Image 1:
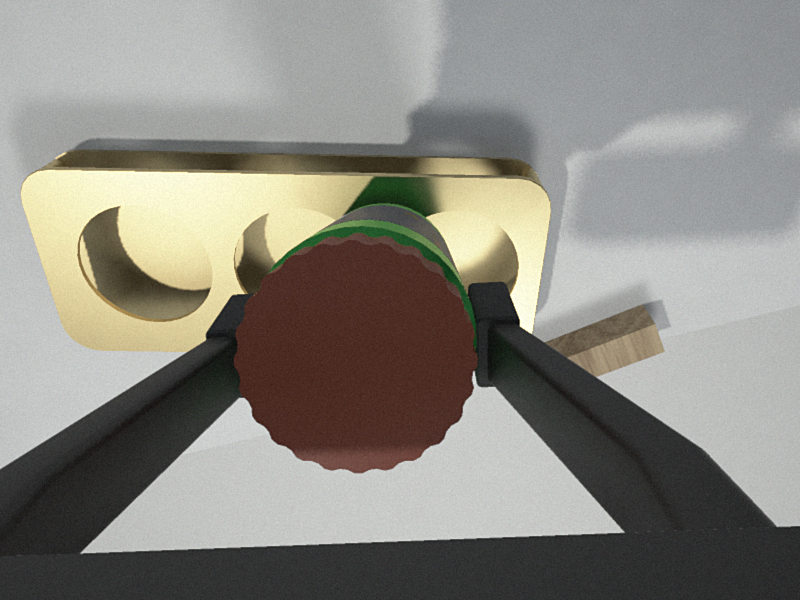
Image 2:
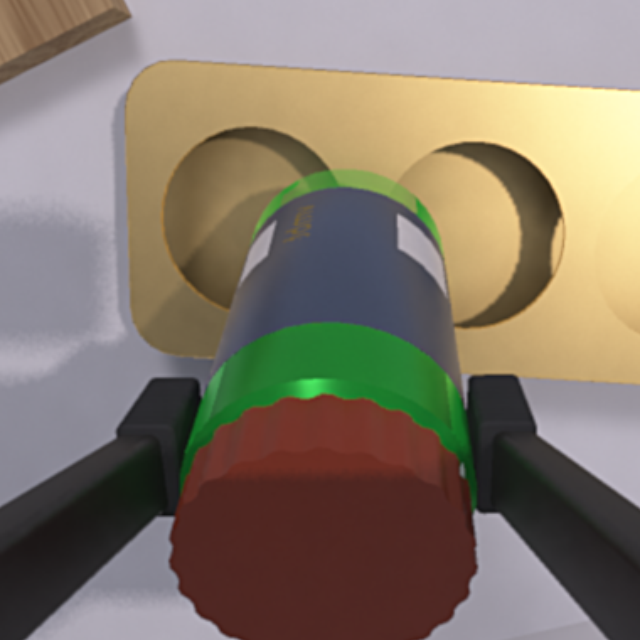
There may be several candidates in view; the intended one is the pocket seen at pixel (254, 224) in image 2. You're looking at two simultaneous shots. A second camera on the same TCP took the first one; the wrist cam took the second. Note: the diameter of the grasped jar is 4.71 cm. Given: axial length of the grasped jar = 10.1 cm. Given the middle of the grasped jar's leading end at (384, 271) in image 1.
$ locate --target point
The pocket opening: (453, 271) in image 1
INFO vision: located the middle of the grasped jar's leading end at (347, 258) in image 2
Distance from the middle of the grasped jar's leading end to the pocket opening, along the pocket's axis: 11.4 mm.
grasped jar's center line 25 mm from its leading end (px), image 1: (380, 284)
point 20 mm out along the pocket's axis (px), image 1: (457, 299)
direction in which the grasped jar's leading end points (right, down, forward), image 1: [0.02, -0.21, 0.98]
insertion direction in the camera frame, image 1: [0.00, -0.52, 0.86]
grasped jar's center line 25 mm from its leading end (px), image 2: (344, 308)
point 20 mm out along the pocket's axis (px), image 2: (240, 231)
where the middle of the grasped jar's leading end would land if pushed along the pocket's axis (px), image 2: (349, 253)
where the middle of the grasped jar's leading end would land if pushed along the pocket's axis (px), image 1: (385, 256)
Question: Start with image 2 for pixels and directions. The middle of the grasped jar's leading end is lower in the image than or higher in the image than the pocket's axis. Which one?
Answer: lower
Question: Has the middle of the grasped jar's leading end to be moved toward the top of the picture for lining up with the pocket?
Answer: yes
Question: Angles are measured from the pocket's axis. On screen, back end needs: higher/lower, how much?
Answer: Higher, 18.9°
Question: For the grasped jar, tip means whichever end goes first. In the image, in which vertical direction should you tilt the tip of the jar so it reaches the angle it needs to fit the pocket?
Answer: Down
